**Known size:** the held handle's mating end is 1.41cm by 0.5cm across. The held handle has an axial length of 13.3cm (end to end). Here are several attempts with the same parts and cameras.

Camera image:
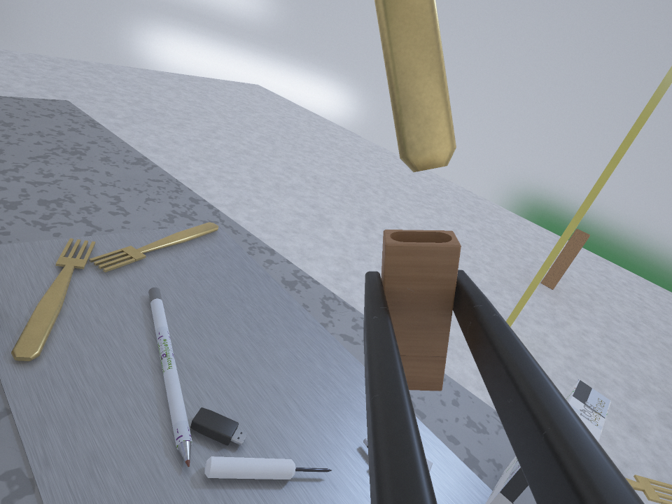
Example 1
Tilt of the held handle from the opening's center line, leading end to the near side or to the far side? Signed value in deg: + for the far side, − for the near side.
-13
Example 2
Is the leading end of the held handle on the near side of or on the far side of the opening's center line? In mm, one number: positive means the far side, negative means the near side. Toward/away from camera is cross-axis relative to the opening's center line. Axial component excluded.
-1.4
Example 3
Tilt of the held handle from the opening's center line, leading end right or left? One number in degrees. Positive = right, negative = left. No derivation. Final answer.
14
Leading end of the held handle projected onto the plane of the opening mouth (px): (423, 239)

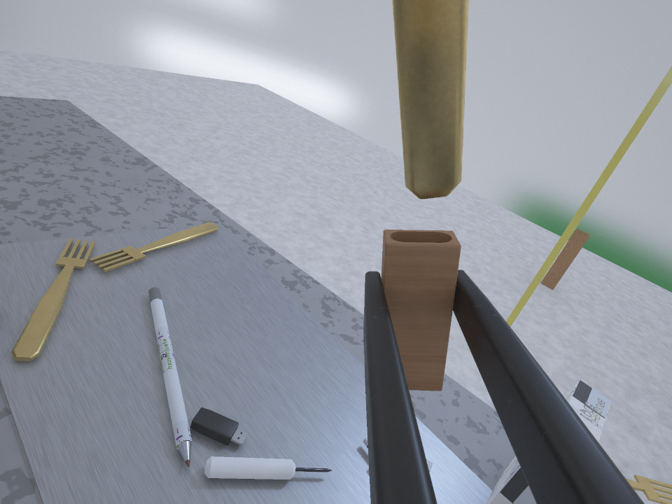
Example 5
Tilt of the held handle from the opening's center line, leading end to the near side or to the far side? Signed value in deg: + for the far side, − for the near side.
21
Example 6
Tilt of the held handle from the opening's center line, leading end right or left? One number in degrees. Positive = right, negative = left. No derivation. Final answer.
5
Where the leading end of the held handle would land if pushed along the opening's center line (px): (429, 237)

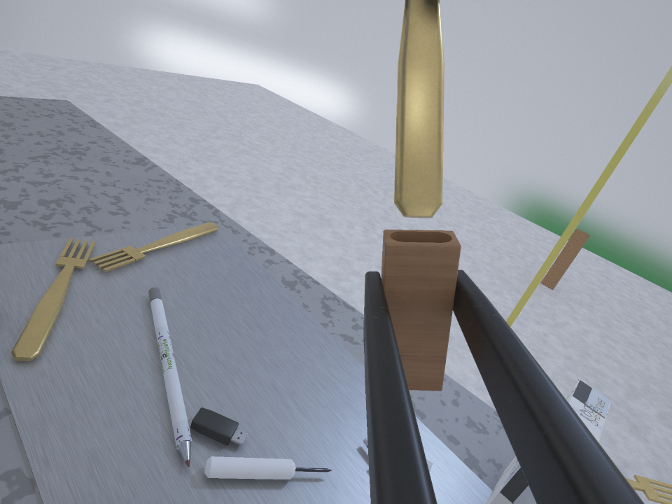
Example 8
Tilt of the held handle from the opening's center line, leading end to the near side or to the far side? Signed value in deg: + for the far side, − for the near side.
-32
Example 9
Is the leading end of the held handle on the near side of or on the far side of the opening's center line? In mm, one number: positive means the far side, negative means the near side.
8.9
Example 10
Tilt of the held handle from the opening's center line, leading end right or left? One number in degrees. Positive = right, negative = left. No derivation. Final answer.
4
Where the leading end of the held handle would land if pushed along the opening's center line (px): (417, 225)

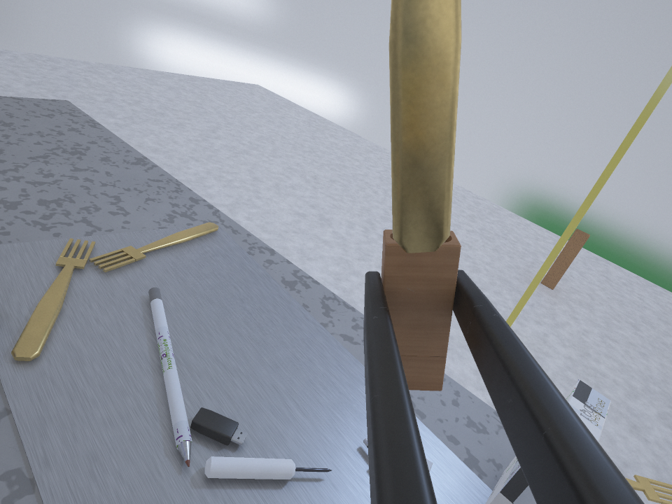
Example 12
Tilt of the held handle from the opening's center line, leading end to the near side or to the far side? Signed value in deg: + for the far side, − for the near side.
7
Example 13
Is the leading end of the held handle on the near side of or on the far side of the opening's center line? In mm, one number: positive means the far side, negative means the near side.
-9.8
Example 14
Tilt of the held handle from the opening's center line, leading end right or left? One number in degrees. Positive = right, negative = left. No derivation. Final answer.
3
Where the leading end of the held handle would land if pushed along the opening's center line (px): (420, 251)

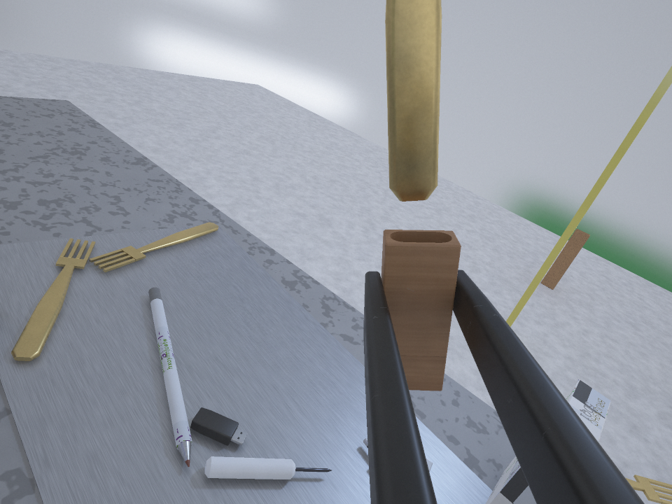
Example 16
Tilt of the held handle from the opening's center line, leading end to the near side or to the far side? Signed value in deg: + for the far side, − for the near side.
1
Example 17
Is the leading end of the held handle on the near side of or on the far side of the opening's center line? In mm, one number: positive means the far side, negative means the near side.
13.6
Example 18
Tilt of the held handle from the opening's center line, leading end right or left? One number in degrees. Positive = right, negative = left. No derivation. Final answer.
4
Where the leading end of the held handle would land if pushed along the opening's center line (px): (411, 219)

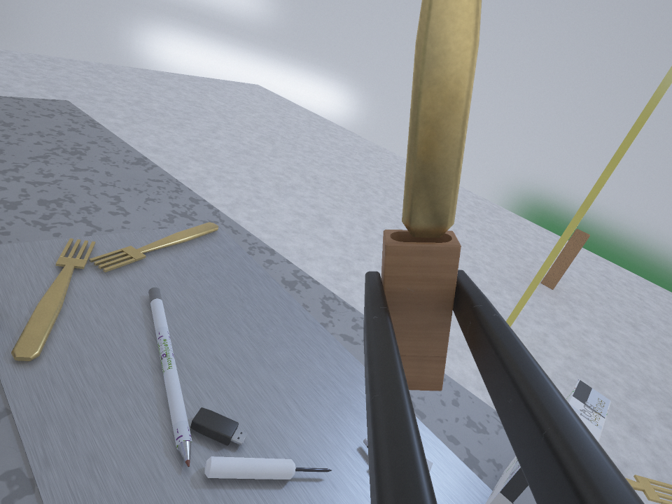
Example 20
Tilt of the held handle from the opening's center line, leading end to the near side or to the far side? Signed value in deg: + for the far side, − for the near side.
2
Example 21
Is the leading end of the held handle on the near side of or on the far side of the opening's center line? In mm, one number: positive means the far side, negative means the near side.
0.9
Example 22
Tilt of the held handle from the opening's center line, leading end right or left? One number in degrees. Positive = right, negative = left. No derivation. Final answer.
-1
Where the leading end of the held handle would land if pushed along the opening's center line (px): (426, 236)

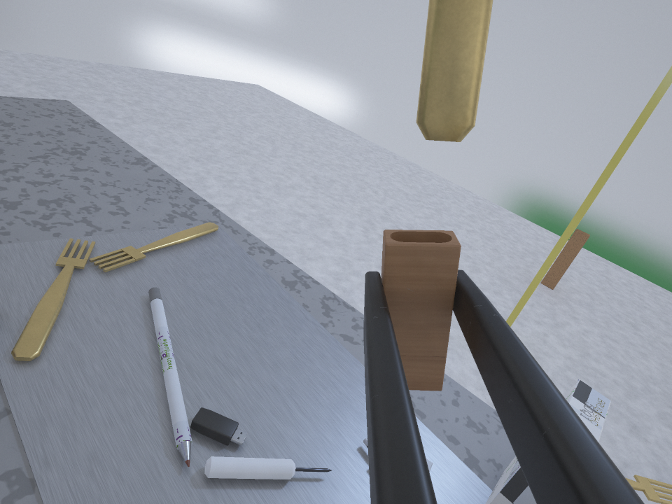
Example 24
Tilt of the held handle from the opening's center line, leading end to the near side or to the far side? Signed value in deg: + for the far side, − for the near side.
-9
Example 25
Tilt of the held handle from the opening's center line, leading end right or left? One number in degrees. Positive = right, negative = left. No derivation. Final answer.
-2
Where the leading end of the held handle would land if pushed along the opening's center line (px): (433, 237)

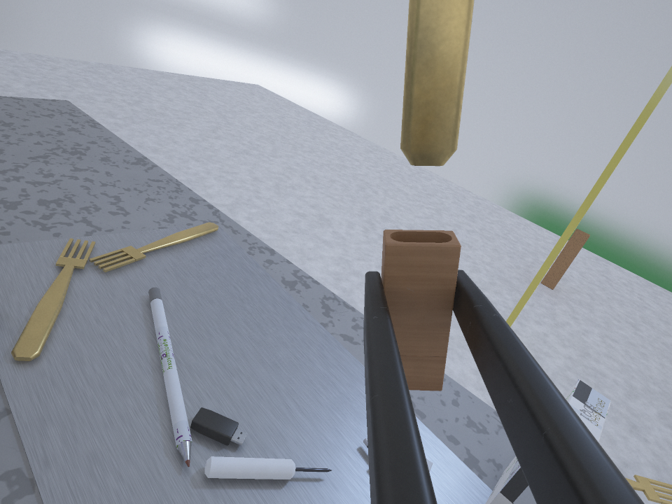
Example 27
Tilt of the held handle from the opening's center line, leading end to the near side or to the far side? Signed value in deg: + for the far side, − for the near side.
0
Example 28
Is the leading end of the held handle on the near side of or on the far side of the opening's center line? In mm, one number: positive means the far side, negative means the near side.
0.0
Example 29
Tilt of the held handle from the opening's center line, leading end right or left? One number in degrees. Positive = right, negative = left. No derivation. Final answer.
0
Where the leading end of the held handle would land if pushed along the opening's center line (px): (420, 236)
